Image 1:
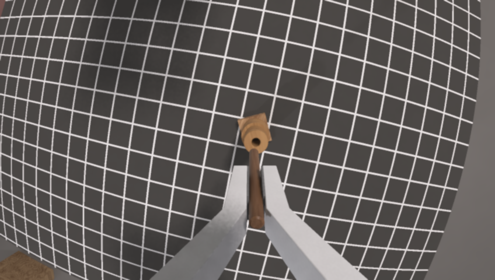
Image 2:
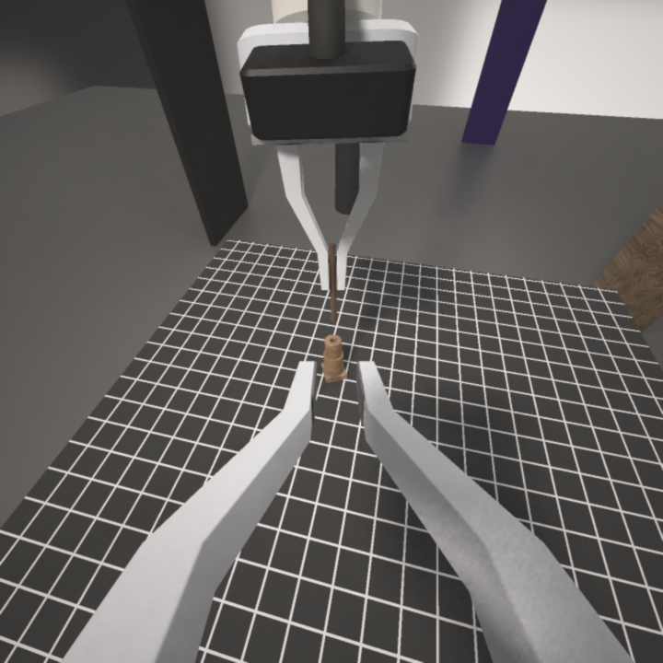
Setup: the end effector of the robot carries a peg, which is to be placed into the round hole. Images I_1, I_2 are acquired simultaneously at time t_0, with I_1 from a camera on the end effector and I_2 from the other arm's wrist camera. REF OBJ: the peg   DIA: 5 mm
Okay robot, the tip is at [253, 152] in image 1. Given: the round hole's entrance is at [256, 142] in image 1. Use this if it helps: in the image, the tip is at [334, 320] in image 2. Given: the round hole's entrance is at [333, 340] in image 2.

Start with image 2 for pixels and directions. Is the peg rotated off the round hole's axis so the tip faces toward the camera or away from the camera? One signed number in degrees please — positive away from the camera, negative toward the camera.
-4

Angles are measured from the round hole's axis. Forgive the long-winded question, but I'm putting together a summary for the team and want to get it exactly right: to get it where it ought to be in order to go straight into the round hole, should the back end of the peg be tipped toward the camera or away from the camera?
Toward

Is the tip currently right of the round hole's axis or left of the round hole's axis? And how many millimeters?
Right, 1.7 mm

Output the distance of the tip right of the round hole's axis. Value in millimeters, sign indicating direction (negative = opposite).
1.7

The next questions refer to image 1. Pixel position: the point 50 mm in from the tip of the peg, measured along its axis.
[255, 195]

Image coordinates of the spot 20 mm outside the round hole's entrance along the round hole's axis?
[256, 150]

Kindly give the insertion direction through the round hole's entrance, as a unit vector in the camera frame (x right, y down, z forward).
[0.00, -0.21, 0.98]

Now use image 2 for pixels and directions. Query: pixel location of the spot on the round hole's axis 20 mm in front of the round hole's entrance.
[332, 323]

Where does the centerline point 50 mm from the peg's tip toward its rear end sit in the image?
[332, 267]

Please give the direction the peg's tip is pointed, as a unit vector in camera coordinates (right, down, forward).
[0.03, 0.78, 0.62]

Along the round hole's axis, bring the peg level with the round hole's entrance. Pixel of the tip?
[334, 339]

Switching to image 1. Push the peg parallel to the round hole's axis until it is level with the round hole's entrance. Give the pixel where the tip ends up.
[253, 142]
